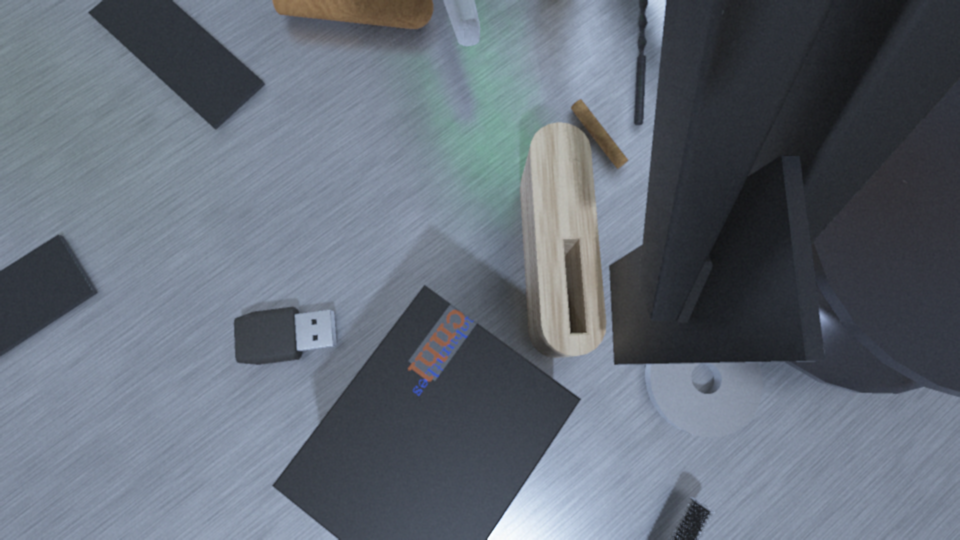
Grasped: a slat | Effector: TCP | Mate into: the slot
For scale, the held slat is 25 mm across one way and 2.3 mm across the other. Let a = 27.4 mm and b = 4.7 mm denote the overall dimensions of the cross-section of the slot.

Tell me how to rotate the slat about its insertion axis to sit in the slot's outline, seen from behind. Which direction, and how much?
Counterclockwise, 2 degrees
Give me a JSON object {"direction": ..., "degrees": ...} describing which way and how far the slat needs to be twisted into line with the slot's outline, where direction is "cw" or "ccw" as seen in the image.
{"direction": "ccw", "degrees": 2}
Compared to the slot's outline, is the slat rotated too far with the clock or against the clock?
with
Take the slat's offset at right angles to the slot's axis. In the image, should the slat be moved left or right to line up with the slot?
Left
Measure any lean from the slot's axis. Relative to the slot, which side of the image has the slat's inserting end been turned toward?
Left
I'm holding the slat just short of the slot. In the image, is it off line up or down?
down
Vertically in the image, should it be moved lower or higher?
Higher
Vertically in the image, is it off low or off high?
Low
